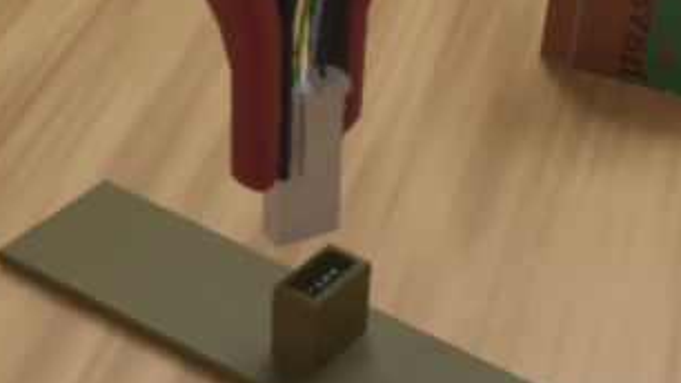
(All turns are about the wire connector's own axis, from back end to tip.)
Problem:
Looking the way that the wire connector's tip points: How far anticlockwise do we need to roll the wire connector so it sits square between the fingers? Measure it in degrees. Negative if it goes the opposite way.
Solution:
+26.5
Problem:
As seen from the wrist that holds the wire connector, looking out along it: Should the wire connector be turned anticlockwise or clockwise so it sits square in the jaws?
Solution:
Anticlockwise
